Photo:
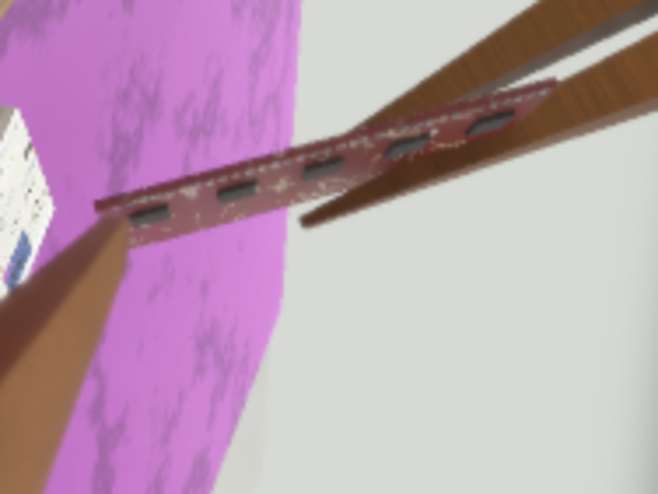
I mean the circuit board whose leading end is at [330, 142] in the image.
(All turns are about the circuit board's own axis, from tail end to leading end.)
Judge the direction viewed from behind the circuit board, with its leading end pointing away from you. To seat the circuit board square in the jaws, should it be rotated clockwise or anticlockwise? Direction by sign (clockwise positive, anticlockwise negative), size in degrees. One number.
11
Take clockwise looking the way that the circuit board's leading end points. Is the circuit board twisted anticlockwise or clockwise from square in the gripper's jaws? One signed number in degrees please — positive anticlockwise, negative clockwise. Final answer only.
11
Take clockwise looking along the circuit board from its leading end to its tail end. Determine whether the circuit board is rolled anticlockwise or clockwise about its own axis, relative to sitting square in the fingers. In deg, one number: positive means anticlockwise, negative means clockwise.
-11
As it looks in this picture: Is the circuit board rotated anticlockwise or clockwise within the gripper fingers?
Clockwise
